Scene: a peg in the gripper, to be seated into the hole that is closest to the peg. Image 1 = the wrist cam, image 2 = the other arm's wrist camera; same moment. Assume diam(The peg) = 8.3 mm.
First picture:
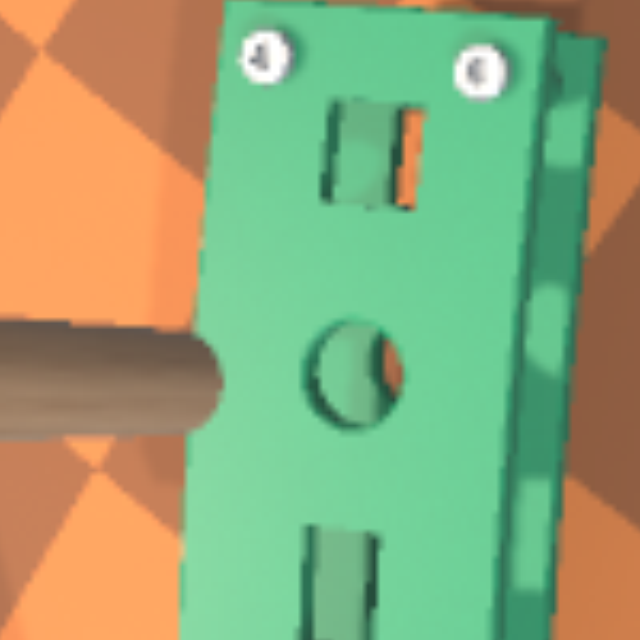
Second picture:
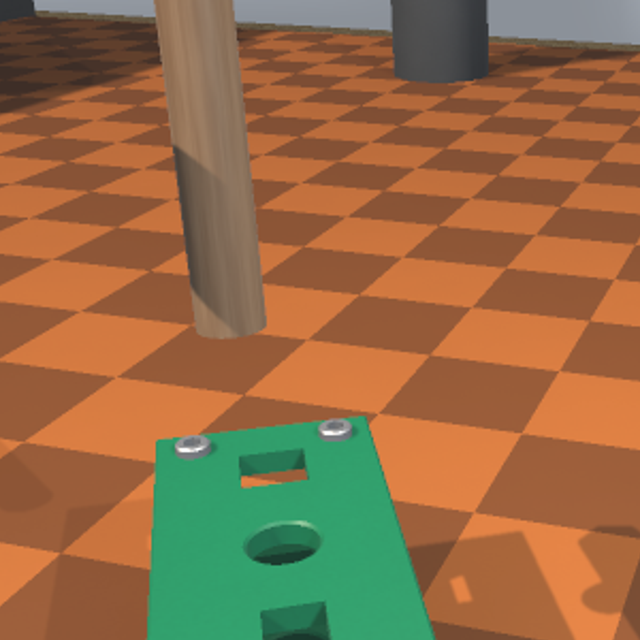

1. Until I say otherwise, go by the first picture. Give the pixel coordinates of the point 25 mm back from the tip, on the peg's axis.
[24, 379]
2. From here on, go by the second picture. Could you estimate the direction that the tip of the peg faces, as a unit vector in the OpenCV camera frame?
[0.01, 0.94, 0.35]
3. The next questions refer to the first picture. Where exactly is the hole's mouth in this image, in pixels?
[352, 374]
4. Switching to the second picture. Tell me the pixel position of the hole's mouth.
[283, 541]
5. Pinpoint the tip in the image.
[231, 327]
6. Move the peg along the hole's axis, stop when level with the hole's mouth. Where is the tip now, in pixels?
[255, 541]
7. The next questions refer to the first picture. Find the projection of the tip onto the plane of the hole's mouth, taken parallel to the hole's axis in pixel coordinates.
[317, 360]
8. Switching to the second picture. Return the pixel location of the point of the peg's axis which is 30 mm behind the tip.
[202, 72]
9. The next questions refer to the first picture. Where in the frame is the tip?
[176, 382]
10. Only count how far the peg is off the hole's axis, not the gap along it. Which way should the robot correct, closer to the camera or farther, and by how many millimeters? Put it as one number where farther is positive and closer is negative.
-3.3 mm
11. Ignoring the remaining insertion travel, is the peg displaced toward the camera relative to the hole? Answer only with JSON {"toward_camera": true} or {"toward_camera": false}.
{"toward_camera": false}
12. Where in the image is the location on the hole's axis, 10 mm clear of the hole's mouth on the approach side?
[312, 381]
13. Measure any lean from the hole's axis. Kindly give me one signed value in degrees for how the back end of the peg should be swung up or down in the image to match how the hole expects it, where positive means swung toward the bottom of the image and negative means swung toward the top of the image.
+4°
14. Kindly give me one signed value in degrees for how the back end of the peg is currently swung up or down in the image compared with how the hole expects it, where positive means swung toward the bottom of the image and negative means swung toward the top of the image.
-4°
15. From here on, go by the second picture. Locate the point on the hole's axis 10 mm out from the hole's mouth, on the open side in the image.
[277, 476]
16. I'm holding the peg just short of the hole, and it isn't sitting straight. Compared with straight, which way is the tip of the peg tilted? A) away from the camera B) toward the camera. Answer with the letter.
B
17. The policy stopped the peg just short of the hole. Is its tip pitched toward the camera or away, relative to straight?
Its tip is pitched toward the camera.
